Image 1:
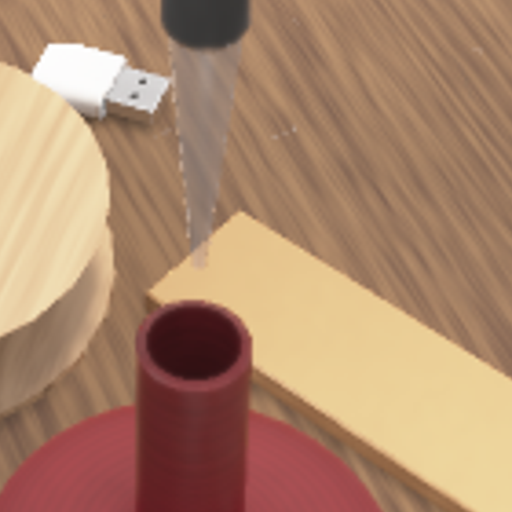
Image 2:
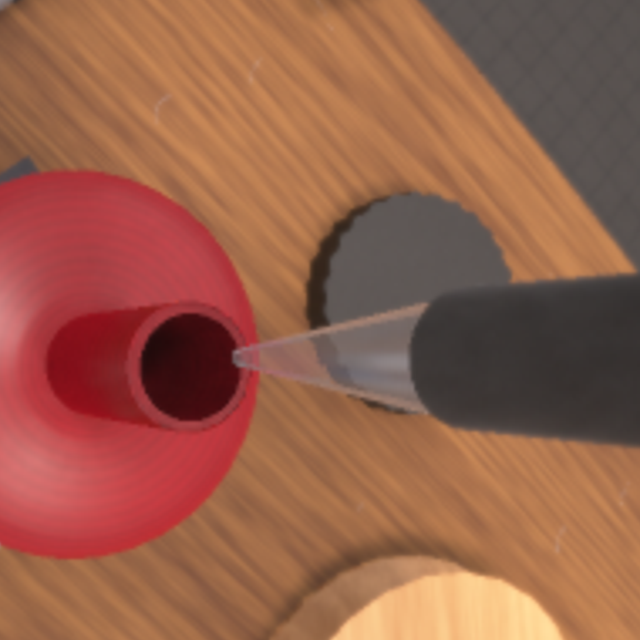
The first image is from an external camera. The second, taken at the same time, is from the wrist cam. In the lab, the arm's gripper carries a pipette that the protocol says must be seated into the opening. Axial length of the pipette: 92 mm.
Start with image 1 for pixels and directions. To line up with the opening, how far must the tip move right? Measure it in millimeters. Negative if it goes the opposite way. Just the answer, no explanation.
-0.4
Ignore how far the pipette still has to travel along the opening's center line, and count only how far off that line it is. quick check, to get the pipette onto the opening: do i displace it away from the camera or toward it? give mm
away from the camera, 1.4 mm
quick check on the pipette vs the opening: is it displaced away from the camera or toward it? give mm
toward the camera, 1.4 mm
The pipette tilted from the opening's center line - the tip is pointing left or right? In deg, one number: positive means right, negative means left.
0
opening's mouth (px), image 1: [193, 342]
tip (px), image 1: [199, 264]
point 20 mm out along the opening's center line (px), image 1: [196, 240]
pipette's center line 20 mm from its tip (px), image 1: [202, 154]
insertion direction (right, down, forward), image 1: [0.06, 0.77, 0.63]
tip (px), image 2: [240, 357]
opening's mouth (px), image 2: [191, 367]
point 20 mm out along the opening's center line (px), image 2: [259, 368]
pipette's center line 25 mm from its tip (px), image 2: [355, 357]
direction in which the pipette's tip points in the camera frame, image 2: [-0.42, -0.04, 0.90]
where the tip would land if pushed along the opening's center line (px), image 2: [183, 357]
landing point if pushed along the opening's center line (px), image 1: [196, 351]
